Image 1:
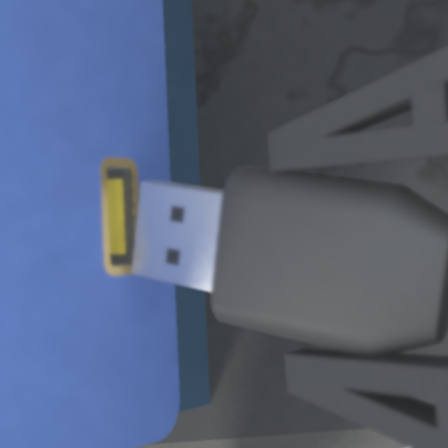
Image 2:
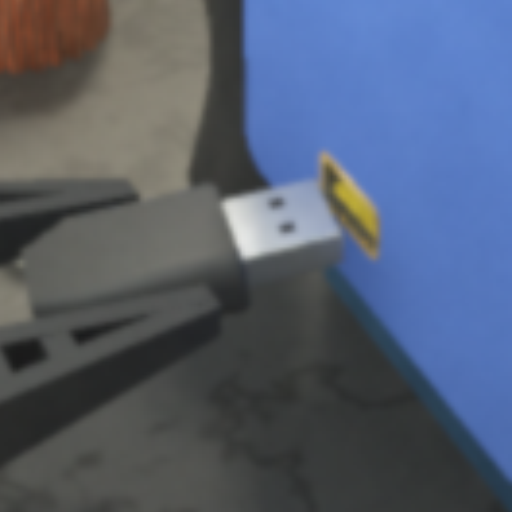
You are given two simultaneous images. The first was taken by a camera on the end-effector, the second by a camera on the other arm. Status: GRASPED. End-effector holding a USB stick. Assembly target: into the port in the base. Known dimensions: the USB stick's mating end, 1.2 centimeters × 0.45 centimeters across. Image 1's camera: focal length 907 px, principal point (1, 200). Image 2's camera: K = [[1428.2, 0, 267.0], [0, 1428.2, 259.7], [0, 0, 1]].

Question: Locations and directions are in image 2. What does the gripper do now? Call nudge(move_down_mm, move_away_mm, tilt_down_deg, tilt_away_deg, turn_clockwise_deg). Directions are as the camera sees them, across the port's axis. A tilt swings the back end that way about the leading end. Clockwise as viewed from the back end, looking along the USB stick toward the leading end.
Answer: nudge(-1.1, -2.8, 2, -14, 3)
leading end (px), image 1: (143, 226)
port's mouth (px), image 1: (121, 216)
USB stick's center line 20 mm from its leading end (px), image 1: (296, 254)
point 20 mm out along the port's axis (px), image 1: (262, 207)
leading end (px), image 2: (330, 219)
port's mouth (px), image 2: (348, 204)
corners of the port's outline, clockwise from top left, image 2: (324, 158), (375, 216), (373, 252), (323, 194)
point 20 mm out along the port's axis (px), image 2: (190, 249)
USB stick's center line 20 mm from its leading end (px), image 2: (166, 260)
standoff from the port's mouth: 2 mm
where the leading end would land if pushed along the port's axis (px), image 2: (342, 216)
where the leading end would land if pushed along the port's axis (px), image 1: (134, 227)
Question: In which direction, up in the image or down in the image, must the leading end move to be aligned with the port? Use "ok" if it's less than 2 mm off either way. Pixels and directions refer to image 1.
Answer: ok
